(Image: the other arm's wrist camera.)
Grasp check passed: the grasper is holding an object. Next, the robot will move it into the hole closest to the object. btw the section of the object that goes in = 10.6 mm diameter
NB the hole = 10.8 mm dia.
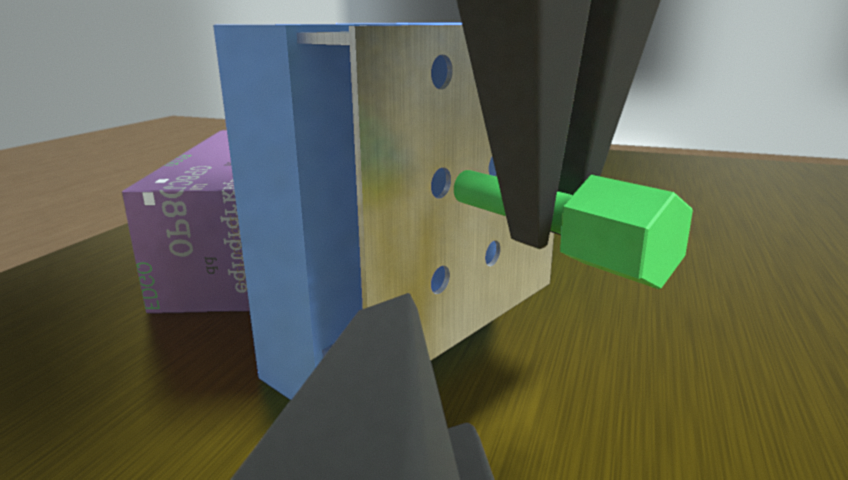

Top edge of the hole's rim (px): (444, 167)
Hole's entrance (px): (441, 183)
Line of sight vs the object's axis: 46 degrees
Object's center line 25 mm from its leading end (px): (527, 203)
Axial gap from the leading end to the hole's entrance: 15 mm
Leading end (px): (465, 186)
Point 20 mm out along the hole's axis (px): (489, 194)
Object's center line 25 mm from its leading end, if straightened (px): (535, 201)

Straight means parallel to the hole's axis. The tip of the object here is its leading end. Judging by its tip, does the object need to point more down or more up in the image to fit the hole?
down

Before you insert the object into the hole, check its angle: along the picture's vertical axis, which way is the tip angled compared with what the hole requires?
Up
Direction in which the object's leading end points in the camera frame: [-0.64, -0.26, 0.72]
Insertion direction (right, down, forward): [-0.75, -0.24, 0.62]

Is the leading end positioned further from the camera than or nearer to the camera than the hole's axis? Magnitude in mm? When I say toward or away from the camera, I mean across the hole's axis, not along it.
Nearer, 7 mm
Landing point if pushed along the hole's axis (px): (429, 178)

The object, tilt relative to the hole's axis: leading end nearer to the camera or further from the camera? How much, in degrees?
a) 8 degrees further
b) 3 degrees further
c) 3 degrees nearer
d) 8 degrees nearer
a

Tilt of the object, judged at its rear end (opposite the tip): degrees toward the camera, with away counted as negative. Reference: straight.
8°

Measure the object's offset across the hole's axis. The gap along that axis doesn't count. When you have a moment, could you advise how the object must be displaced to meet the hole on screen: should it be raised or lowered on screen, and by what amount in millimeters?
Lowered, 1 mm

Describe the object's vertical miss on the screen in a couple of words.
Too far up
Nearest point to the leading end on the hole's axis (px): (476, 191)
